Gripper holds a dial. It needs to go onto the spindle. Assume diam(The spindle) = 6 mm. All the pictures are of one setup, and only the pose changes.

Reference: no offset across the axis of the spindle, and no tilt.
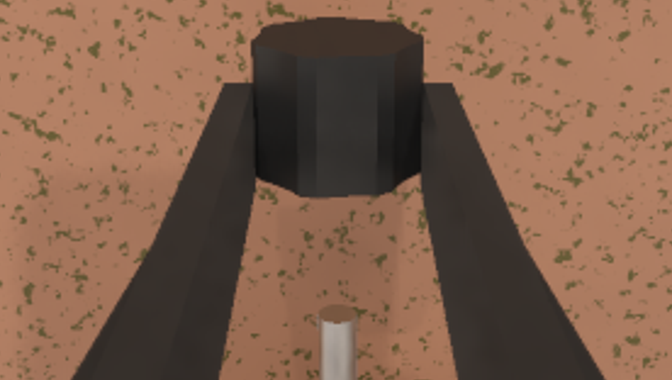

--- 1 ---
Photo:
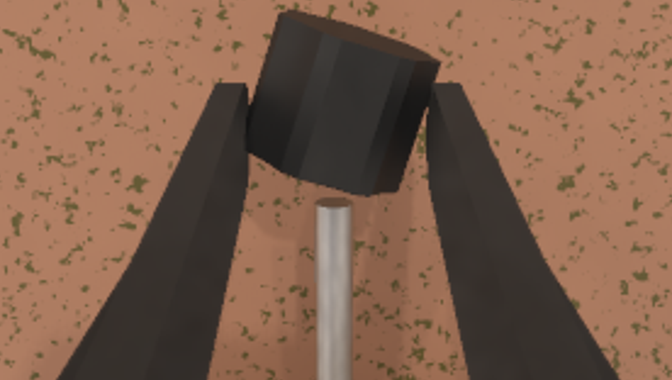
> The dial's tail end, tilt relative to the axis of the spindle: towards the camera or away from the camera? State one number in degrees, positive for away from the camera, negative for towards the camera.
0.4

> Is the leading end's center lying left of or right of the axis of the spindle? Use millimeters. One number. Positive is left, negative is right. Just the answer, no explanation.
2.4

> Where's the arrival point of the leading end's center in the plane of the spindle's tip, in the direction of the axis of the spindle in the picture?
(318, 205)

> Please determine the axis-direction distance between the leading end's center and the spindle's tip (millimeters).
6.4 mm

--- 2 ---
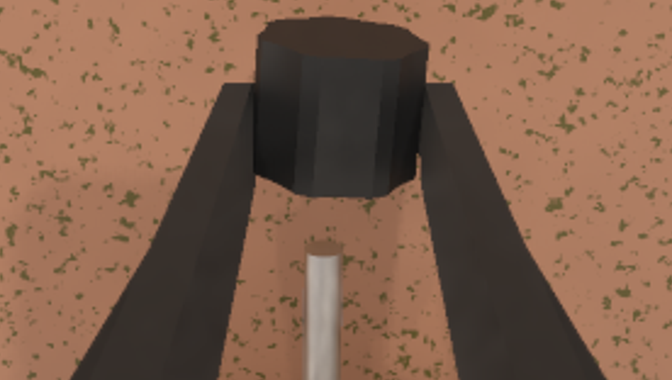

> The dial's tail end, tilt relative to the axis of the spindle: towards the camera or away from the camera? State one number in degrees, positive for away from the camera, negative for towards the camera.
-0.3

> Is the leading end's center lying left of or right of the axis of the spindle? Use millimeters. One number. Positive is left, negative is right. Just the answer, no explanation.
-1.2

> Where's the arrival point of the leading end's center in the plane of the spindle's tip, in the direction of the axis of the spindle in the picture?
(331, 249)

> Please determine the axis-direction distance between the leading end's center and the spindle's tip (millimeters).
13.4 mm

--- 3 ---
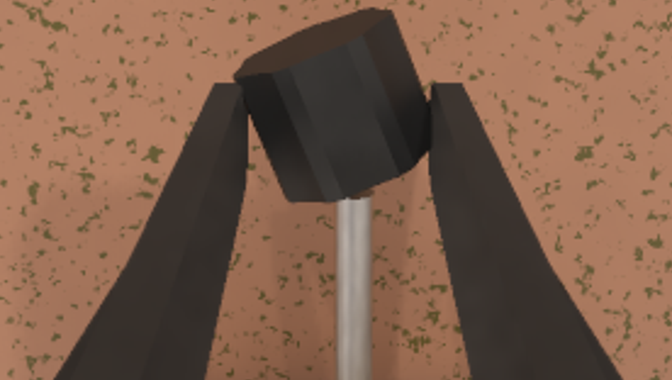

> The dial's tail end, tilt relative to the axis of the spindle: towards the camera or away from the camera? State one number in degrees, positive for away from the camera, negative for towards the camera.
2.0

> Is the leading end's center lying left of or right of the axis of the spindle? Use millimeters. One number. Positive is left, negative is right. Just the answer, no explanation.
-1.2

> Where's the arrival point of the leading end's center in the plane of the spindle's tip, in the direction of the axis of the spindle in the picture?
(362, 192)

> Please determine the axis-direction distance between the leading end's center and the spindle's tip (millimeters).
4.5 mm

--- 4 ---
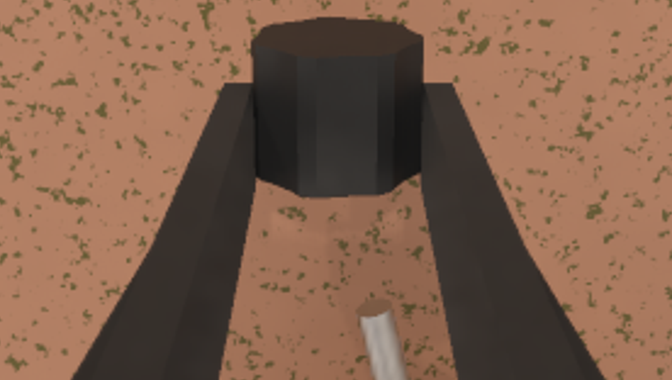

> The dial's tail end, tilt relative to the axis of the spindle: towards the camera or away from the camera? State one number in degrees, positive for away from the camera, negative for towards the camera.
-3.2

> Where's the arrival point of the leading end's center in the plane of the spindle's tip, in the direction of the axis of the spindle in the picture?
(375, 322)

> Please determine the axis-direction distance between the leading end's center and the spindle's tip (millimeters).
26.1 mm

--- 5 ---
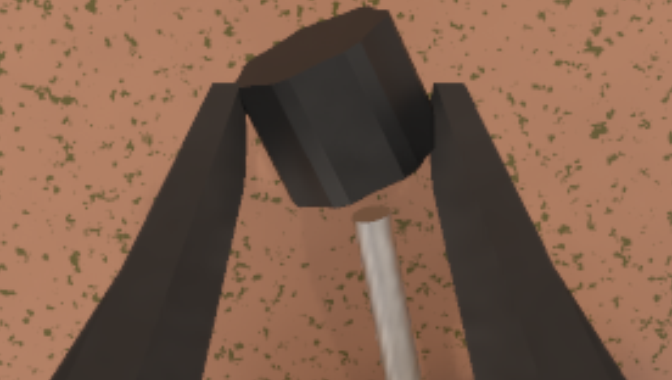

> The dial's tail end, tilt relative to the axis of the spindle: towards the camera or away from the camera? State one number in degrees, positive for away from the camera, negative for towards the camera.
0.0

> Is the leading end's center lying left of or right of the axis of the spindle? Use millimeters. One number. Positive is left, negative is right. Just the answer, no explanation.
-0.9

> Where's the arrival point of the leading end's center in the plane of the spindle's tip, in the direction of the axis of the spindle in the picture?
(378, 218)

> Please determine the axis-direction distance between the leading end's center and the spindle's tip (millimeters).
8.9 mm

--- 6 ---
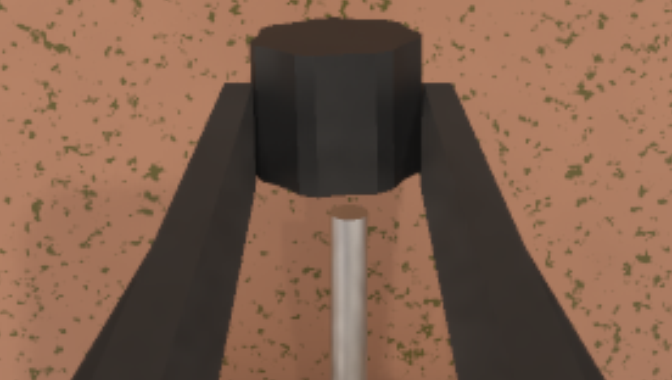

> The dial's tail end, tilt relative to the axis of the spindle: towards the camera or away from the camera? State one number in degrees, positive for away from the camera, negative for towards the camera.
0.9

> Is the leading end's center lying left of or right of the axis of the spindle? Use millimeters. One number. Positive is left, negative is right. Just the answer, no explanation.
1.6

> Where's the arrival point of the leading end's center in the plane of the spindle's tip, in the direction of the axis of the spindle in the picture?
(338, 222)

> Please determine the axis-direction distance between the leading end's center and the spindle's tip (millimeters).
8.9 mm

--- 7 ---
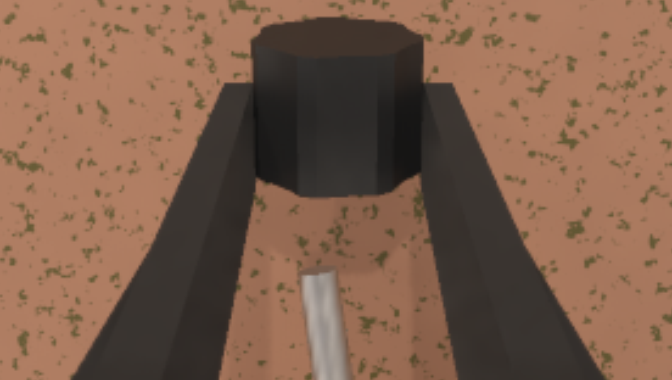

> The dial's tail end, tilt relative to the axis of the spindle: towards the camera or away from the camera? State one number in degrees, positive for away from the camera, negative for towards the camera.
-14.4

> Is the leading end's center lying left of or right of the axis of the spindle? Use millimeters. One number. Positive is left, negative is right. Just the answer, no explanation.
-5.1

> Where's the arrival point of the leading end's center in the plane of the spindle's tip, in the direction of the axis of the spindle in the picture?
(350, 260)

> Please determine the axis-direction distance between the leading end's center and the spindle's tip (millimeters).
14.1 mm
